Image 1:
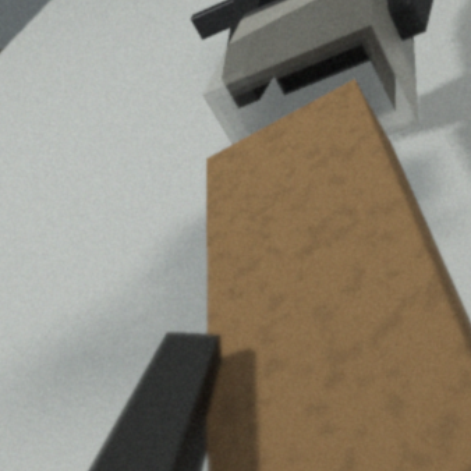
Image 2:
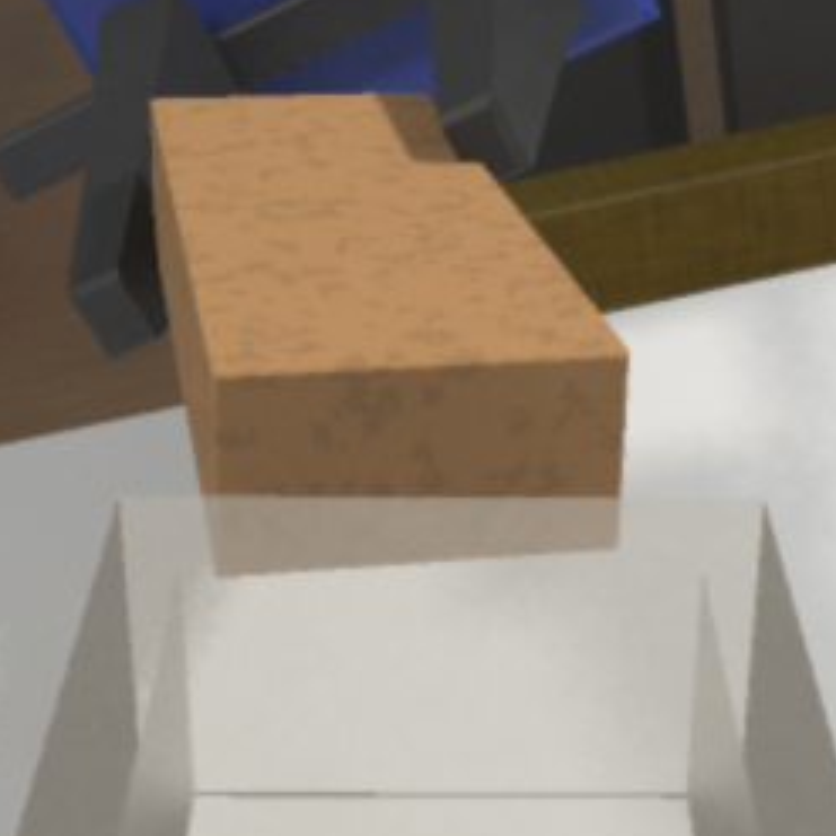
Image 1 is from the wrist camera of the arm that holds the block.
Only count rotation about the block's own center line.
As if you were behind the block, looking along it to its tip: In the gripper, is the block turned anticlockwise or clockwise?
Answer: anticlockwise
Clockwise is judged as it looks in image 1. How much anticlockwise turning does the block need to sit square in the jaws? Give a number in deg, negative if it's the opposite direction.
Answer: -29
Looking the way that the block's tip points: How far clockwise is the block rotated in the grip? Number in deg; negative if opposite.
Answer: -29
